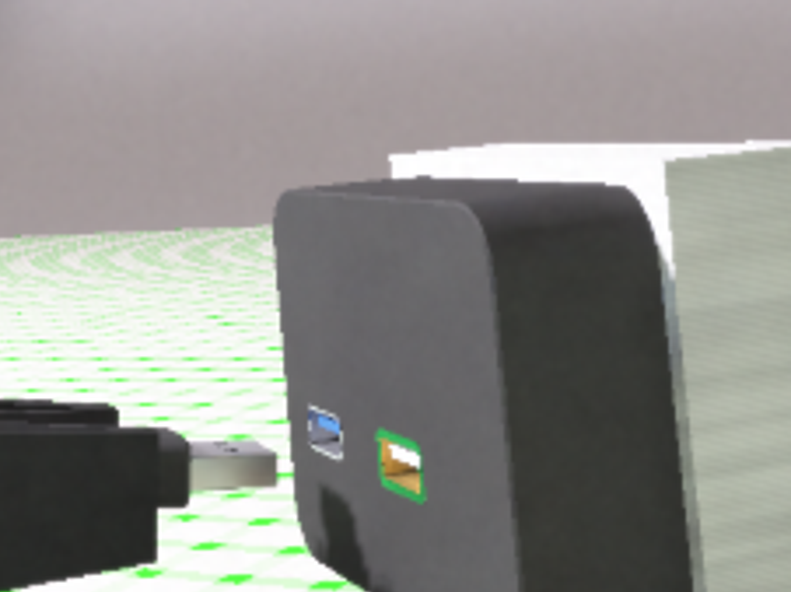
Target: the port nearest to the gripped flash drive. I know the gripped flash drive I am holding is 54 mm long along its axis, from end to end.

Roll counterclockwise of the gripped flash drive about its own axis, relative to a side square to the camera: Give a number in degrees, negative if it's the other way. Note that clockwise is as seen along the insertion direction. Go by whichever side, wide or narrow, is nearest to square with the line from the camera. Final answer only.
-10
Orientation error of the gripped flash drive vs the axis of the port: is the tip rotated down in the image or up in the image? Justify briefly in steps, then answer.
Tip at [266, 463]
10 mm back along its center line: [194, 466]
If it were straight, that would be at [195, 474]
The difference has a component of 8.2 px up in the image
At about 7.86 px/mm, that's 8.2 / 7.86 = 1.0 mm
Its back end leans asin(1.0 / 10) = 6° that way, so its tip points down in the image
=> Down
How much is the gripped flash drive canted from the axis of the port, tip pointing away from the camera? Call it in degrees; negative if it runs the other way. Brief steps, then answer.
If it were straight, the gripped flash drive would be seen about 73° from end-on
It's seen about 75° from end-on
Its back end leans 75 - 73 = 2° away from the camera, so its tip points towards the camera
=> -2
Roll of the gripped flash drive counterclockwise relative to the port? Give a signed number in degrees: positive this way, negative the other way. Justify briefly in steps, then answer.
Across its tip, its midline runs from [266, 480] to [267, 445]
Matched to the port, that would run from [266, 480] to [267, 445]
So it's rolled about 0°
=> 0
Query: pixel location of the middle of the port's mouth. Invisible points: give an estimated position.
[324, 432]
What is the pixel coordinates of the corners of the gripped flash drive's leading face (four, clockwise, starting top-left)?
[255, 439], [278, 452], [278, 488], [255, 472]
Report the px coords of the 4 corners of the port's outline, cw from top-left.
[308, 407], [338, 419], [342, 458], [311, 444]
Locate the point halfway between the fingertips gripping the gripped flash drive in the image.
[132, 478]
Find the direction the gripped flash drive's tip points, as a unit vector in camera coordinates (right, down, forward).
[0.95, 0.05, 0.29]
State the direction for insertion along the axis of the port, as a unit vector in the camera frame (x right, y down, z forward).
[0.94, -0.04, 0.35]
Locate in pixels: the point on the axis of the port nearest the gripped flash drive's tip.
[267, 441]
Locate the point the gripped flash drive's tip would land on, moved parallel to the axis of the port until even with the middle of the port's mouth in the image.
[323, 454]
